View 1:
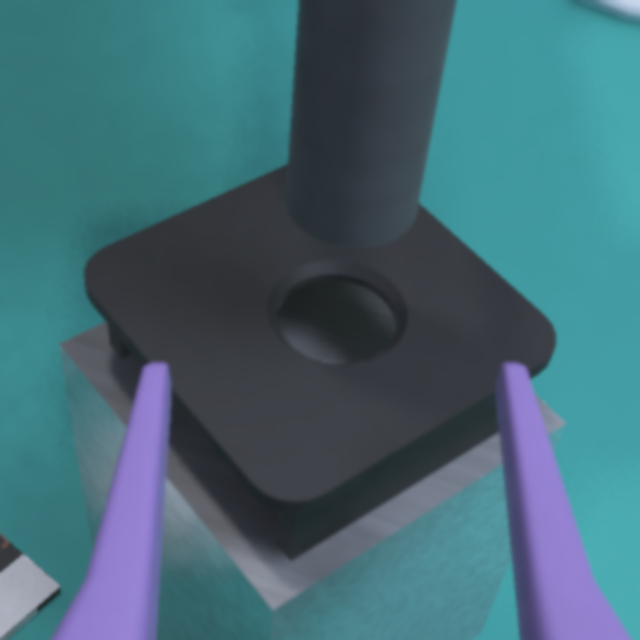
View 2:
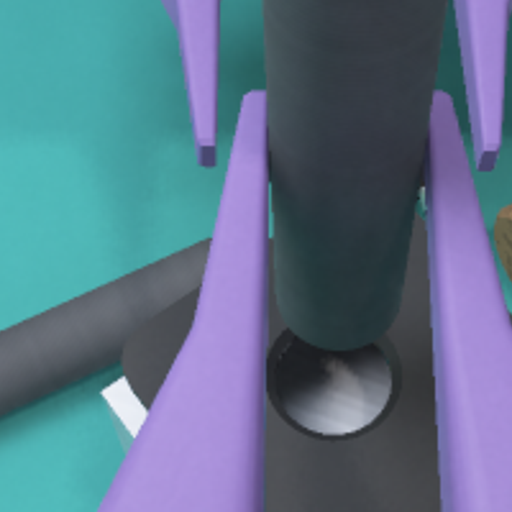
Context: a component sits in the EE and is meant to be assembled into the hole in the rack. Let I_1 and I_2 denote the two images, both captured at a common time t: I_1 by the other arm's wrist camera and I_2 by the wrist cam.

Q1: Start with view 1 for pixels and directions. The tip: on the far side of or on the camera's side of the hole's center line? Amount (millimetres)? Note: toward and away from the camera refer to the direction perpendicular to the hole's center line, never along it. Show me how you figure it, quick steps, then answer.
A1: View 1: tip at (350, 206), hole at (337, 310)
View 2: tip at (338, 294), hole at (333, 374)
Let g be the gap along the axis, d the offset away from view 1's camera, and s the offset to the right in view 1
s ≈ 0.0 mm
In view 1 it looks 10.8 mm out along the axis: 0.68 g + 0.73 d = 10.8
In view 2 it looks 8.6 mm out along the axis: 0.37 g - 0.93 d + 0.04 s = 8.6
Solving: g = 18.1 mm, d = -2.1 mm
=> camera's side, 2.1 mm
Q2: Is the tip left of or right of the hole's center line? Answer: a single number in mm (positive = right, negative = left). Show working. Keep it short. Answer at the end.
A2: Tip at (350, 206), hole at (337, 310)
Gap along the axis ≈ 18.1 mm
Pushed straight in, it lands at (335, 323)
Its miss has a component of 0.2 px left
Scale that way ≈ 8.58 px/mm
Offset = 0.2 / 8.58 = 0.0 mm
=> 0.0
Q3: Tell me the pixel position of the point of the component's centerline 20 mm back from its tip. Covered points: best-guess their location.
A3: (371, 40)
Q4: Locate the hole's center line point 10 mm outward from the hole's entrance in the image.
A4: (345, 249)
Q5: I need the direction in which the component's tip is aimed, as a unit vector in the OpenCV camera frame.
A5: [-0.06, 0.60, 0.80]
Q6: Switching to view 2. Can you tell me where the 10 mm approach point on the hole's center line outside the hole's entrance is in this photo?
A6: (335, 341)
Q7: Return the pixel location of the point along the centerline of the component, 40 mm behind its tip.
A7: (349, 85)
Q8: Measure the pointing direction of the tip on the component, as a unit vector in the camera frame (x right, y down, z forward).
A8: [0.00, 0.52, 0.86]
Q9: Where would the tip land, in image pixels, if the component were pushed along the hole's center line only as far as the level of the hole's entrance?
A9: (335, 358)
